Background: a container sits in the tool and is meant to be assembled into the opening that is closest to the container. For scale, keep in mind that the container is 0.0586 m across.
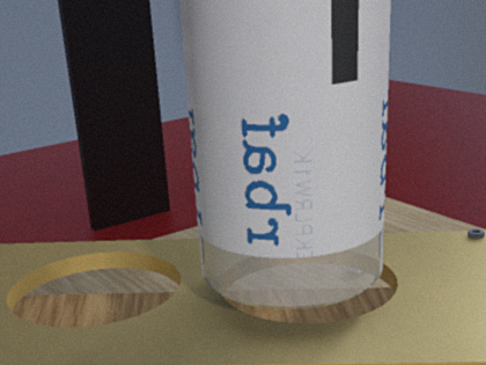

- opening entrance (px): (307, 280)
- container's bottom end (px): (291, 270)
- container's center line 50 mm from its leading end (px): (287, 119)
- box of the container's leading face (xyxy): [208, 239, 375, 309]
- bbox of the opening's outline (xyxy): [219, 246, 397, 323]
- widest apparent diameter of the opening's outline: 178 px
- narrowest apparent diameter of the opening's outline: 76 px
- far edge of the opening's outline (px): (306, 246)
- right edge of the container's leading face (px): (375, 269)
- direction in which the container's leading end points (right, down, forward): [0.06, 0.91, 0.42]
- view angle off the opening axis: 65 deg
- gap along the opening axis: 6.2 mm
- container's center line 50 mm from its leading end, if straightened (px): (287, 119)
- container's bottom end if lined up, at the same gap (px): (307, 264)
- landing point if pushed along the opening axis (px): (291, 287)

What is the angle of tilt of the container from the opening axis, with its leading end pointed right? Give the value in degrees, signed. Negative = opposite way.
0

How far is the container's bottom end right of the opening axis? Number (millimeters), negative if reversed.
-5.3

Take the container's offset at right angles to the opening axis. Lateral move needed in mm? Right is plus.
5.3 mm

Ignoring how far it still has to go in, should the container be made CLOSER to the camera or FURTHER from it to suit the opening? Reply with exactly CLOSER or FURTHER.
FURTHER

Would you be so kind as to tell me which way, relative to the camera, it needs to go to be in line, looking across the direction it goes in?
Away from the camera
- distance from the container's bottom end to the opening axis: 7.5 mm
